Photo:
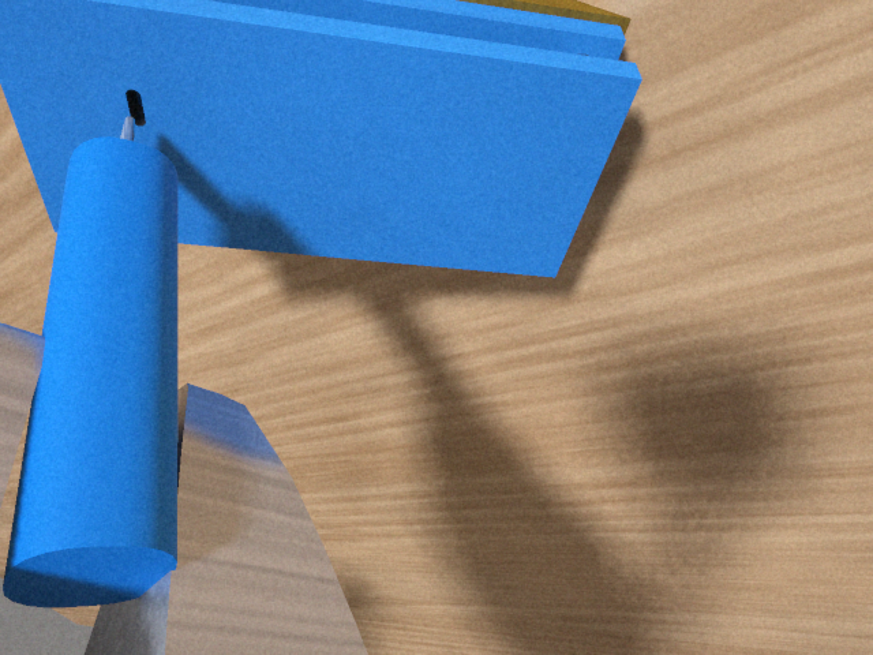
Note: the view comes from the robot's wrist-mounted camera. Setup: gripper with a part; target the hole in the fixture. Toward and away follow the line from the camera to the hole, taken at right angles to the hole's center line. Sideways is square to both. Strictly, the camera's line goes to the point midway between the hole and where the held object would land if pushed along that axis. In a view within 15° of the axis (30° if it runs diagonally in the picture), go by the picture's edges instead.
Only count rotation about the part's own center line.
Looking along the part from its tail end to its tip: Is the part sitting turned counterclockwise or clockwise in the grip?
Counterclockwise

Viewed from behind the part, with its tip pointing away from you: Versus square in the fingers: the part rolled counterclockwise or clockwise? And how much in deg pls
Counterclockwise, 12°
